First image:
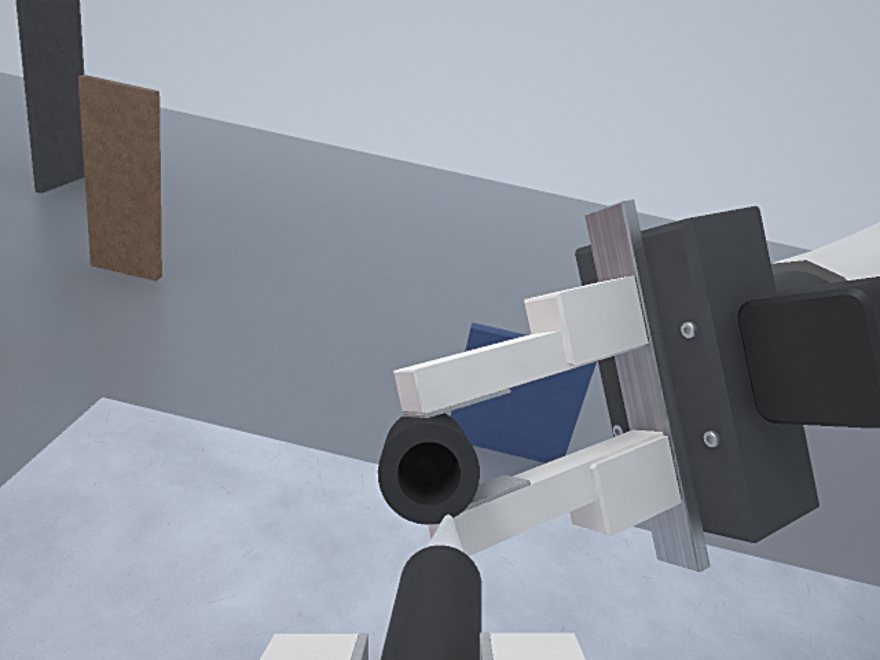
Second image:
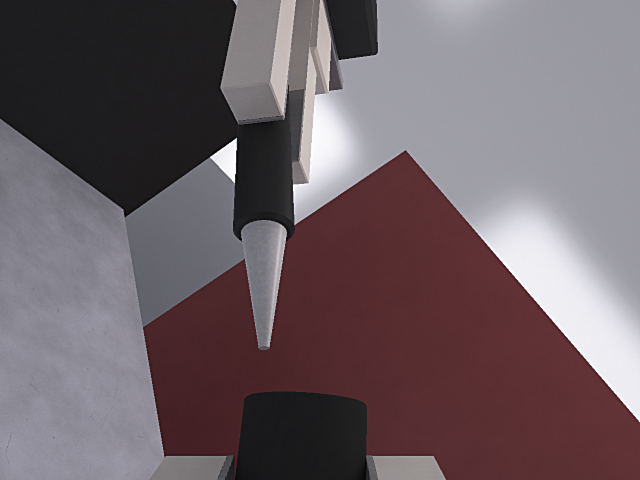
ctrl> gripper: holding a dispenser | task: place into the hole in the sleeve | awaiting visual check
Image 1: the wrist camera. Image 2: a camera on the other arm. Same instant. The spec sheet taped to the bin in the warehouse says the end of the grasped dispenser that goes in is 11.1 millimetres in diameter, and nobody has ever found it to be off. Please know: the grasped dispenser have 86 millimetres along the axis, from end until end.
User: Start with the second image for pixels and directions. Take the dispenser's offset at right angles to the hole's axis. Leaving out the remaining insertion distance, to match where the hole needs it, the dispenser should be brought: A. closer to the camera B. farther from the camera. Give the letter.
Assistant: B
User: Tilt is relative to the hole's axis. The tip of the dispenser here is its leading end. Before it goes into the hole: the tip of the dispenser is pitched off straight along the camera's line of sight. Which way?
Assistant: Toward the lens
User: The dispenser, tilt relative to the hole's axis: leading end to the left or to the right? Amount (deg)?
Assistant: Right, 6.0°
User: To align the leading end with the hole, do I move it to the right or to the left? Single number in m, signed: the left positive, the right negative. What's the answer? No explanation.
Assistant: -0.0095
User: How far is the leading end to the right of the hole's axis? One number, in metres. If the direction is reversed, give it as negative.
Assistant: -0.0095
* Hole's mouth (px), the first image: [429, 473]
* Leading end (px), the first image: [448, 519]
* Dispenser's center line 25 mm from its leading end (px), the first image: [442, 570]
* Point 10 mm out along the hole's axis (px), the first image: [430, 481]
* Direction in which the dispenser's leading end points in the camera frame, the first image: [0.06, -0.11, 0.99]
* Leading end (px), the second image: [264, 348]
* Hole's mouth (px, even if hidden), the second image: [305, 401]
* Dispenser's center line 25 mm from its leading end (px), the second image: [264, 248]
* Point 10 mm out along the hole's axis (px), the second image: [308, 353]
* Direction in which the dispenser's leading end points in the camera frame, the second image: [0.06, 0.83, -0.55]
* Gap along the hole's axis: 0.0100 m
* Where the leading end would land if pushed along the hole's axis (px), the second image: [258, 397]
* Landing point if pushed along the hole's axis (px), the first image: [446, 509]
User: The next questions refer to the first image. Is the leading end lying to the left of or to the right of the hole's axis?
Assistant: Right
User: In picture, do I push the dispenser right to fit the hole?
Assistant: No
